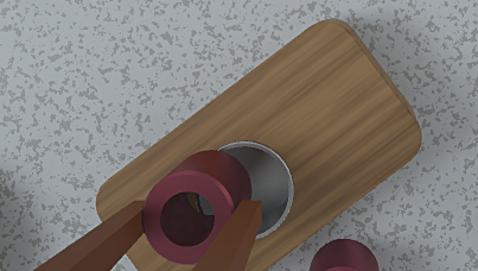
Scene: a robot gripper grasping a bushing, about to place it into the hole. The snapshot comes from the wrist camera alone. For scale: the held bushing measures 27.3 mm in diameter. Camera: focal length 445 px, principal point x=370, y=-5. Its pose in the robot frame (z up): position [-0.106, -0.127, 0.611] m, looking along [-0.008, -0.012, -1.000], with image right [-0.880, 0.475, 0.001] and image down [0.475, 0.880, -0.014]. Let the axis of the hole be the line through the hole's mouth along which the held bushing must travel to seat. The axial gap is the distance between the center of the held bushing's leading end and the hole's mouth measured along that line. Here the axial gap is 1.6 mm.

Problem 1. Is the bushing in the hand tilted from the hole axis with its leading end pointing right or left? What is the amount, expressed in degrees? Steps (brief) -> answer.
Leading end at x=210, y=191
10 mm back along its center line: x=199, y=204
If it were straight, that would be at x=199, y=205
The difference has a component of 0.0 px right
At about 3.22 px/mm, that's 0.0 / 3.22 = 0.0 mm
Its tail end leans asin(0.0 / 10) = 0° that way
Final answer: 0°
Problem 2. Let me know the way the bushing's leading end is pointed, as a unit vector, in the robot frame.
[0.00, 0.00, -1.00]
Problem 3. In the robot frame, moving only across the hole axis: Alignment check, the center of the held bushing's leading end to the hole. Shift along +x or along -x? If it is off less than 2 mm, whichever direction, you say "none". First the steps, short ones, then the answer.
Move right ≈ 10.5 mm, along [-0.88, 0.47, 0.00]
Move toward the bottom of the picture ≈ 0.8 mm, along [0.47, 0.88, 0.00]
x: 10.5 × -0.88 + 0.8 × 0.47 = -8.9 mm
Final answer: -x
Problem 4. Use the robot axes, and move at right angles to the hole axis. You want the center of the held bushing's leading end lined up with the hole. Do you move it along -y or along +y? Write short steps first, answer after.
Move right ≈ 10.5 mm, along [-0.88, 0.47, 0.00]
Move toward the bottom of the picture ≈ 0.8 mm, along [0.47, 0.88, 0.00]
y: 10.5 × 0.47 + 0.8 × 0.88 = 5.6 mm
Final answer: +y
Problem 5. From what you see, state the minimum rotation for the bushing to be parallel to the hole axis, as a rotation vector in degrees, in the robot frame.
[0, 0, 0]
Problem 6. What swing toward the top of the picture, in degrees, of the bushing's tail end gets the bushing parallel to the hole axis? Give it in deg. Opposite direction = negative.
0
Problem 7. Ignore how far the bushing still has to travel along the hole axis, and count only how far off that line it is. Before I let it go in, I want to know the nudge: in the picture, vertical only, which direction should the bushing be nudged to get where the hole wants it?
Down
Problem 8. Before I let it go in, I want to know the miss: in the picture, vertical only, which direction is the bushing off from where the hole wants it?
Up
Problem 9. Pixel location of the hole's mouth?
x=243, y=191
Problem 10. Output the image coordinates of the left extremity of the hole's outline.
x=198, y=191
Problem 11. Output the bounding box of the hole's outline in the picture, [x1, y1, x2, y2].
[198, 146, 288, 237]
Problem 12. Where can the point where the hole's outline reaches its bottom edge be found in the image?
x=243, y=237
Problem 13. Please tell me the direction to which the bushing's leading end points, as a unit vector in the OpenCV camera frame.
[0.00, 0.02, 1.00]
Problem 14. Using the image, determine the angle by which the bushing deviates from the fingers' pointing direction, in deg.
0
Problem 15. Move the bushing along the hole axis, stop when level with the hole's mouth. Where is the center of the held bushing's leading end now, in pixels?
x=212, y=189
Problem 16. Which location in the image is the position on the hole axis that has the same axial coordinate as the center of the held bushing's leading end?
x=242, y=193
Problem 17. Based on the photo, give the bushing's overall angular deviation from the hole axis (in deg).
0
